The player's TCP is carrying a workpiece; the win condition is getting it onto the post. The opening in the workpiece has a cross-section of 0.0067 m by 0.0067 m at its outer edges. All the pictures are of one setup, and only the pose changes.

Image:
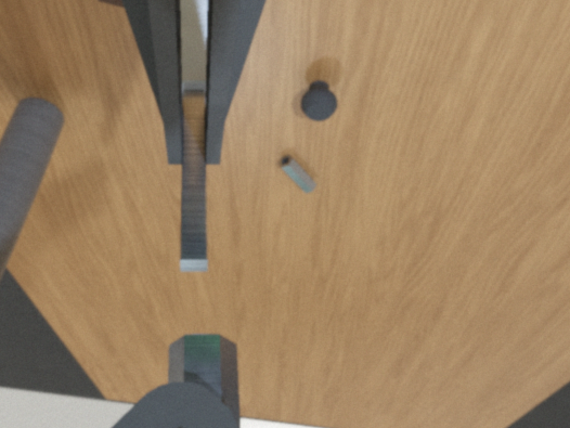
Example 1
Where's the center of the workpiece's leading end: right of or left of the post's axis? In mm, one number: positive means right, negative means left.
1.9

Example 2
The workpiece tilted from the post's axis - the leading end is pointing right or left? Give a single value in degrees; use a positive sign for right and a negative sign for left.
0

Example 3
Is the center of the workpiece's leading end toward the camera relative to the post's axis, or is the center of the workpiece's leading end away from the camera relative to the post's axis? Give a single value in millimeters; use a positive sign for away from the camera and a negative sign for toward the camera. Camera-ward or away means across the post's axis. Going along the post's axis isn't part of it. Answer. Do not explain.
-1.2

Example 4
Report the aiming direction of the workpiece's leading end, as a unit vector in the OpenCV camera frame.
[0.00, -0.79, 0.61]

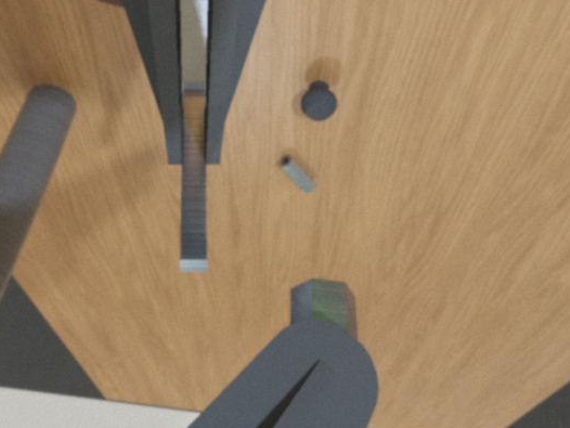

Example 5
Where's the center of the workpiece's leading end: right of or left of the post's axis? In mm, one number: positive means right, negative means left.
28.7

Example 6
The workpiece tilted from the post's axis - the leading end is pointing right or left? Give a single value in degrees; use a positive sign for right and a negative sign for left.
7

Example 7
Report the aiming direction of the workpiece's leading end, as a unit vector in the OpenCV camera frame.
[0.12, -0.76, 0.64]

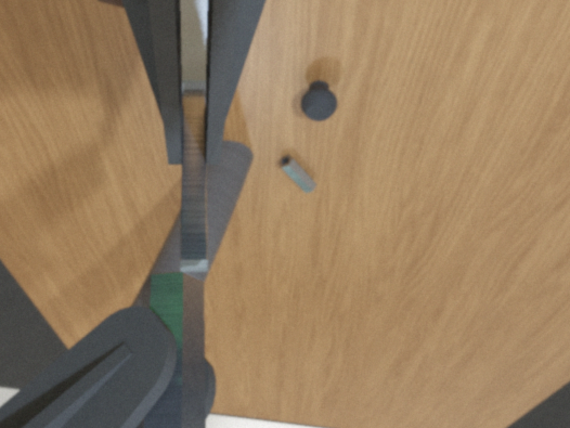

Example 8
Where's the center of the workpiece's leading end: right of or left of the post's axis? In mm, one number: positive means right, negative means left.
-4.8

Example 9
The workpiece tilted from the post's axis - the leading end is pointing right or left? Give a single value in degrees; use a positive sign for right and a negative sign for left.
0

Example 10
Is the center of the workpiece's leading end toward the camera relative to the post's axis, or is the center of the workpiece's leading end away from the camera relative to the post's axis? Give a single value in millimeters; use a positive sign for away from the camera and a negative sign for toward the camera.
0.4

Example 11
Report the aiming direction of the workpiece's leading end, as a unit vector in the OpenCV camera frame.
[0.00, -0.79, 0.61]

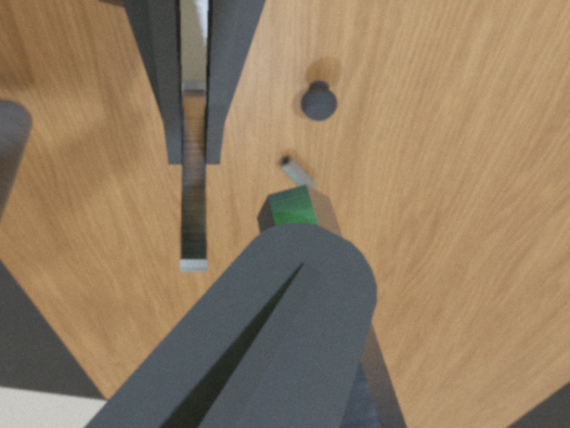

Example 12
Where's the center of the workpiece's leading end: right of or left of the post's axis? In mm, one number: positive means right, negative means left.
21.2

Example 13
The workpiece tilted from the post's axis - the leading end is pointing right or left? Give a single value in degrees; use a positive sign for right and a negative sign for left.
-7

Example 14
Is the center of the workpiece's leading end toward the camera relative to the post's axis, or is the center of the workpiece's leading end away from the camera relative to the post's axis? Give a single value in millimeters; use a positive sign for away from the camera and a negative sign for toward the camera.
-26.7

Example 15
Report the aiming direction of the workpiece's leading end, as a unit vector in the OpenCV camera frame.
[-0.11, -0.74, 0.66]

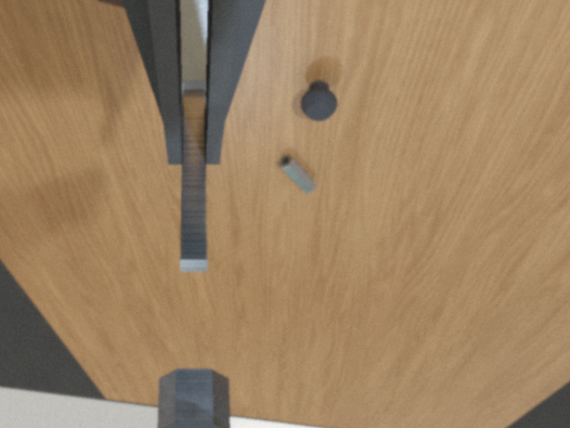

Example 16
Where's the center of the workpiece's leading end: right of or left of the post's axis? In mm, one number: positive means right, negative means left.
0.0

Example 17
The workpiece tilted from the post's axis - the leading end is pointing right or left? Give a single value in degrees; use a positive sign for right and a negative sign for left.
0

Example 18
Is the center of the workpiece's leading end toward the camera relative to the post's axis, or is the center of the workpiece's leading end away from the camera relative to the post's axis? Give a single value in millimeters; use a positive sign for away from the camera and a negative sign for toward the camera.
-0.1

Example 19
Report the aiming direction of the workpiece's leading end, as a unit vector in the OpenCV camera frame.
[0.00, -0.79, 0.61]

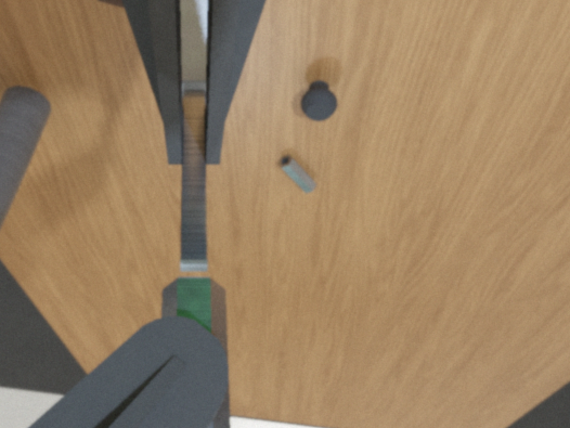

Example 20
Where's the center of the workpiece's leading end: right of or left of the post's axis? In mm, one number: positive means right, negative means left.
0.0

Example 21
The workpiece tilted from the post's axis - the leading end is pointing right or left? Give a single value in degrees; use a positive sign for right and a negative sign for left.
0

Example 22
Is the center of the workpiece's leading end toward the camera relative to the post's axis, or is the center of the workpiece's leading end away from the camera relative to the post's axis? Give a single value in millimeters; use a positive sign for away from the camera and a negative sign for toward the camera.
0.0

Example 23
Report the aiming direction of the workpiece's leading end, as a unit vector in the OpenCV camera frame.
[0.00, -0.79, 0.61]

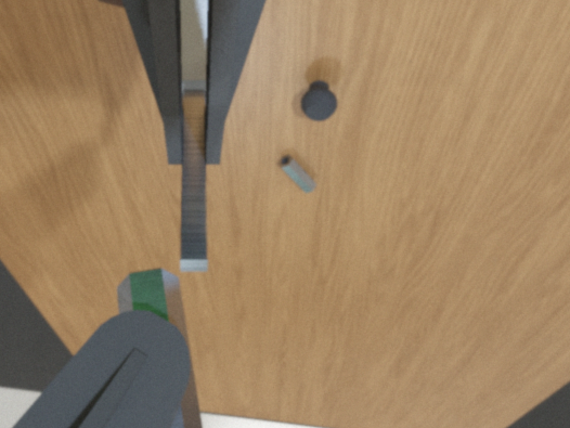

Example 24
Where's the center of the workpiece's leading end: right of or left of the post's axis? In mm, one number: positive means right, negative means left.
-10.6

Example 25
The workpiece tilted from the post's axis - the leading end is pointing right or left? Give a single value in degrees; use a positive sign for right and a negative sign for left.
-9

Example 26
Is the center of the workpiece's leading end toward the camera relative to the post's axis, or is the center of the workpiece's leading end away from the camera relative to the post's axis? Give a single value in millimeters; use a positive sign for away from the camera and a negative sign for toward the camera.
1.2

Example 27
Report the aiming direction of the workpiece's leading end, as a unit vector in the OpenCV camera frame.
[-0.16, -0.78, 0.60]

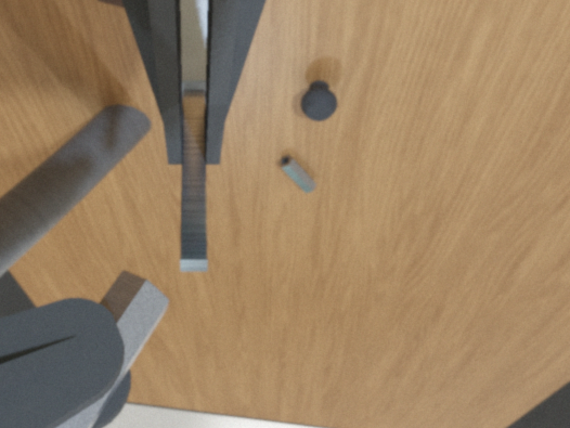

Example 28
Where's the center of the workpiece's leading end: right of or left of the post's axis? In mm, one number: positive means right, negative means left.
-10.9

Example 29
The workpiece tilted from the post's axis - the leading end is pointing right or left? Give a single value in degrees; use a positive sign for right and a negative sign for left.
31

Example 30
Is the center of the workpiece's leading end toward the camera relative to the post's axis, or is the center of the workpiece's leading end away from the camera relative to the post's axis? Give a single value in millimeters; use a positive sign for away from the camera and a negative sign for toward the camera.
0.7

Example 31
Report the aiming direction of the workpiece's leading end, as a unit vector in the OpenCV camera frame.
[0.51, -0.69, 0.50]
